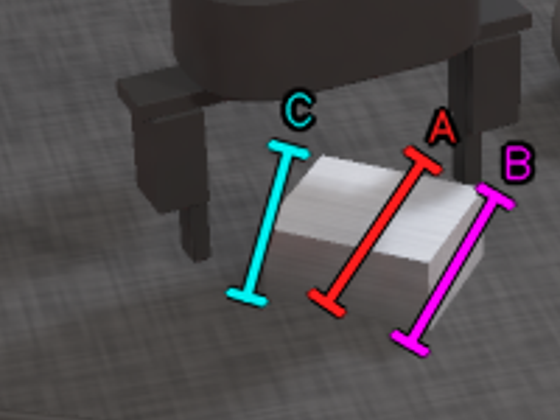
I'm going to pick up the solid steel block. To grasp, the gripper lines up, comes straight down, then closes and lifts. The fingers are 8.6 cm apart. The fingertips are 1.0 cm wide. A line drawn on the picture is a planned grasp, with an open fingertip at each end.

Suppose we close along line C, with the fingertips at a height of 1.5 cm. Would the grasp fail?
Yes.
